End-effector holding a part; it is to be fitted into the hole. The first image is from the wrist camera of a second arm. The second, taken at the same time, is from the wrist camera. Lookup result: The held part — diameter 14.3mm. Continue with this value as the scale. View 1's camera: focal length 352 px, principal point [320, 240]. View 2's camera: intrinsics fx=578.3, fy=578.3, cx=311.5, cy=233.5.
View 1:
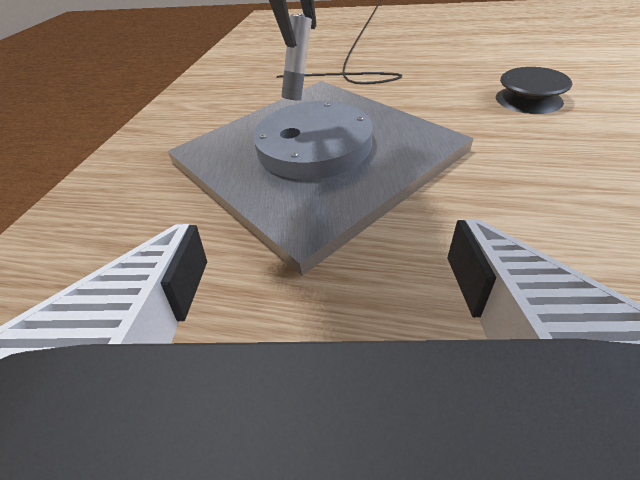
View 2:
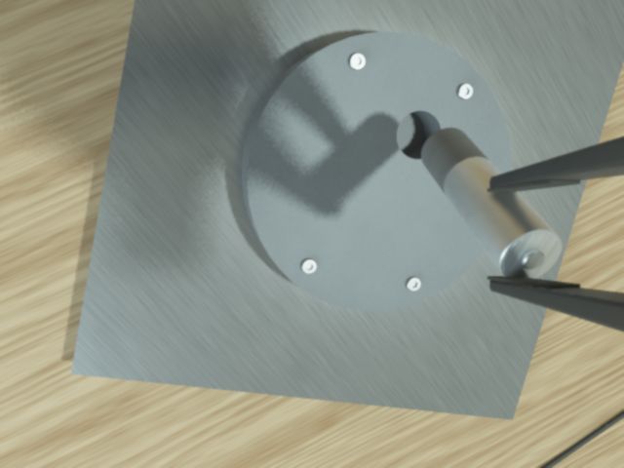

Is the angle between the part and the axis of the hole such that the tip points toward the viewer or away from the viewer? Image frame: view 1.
toward

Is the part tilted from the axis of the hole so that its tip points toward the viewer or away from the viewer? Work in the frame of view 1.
toward

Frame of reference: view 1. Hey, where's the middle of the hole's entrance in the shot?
[290, 133]

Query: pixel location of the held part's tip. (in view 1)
[291, 98]

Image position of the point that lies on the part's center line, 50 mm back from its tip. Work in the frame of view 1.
[301, 16]

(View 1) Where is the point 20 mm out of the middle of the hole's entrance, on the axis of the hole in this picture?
[286, 108]

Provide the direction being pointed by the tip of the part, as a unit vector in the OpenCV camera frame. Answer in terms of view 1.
[-0.16, 0.87, 0.46]

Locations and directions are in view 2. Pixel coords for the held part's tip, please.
[444, 149]

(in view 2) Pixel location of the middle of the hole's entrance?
[419, 135]

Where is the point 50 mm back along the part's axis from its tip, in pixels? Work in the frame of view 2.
[531, 257]

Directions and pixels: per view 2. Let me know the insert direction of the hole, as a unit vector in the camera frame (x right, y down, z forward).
[-0.23, -0.21, 0.95]

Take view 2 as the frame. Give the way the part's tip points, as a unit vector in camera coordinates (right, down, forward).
[-0.19, -0.58, 0.79]

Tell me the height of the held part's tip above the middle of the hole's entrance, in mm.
27 mm

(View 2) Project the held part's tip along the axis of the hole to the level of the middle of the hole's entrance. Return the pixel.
[408, 143]

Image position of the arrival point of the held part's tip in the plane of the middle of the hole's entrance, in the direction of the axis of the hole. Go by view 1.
[296, 132]
